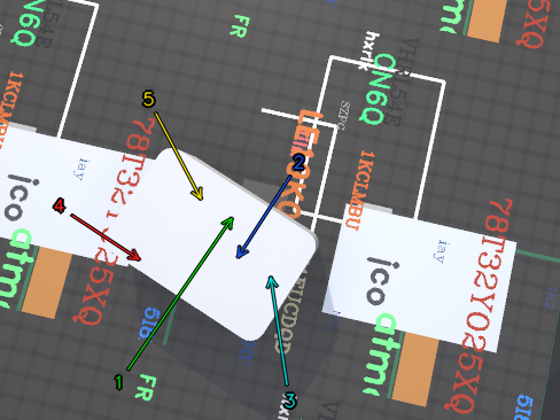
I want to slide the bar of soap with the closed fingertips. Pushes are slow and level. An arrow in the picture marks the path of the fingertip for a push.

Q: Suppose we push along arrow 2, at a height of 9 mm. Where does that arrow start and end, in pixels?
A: From (290, 176) to (238, 256)

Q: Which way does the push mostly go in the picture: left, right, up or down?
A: down

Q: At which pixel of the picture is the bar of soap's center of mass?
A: (217, 241)

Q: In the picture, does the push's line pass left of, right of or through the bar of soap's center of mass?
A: Right of it

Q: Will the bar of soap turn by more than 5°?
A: Yes.
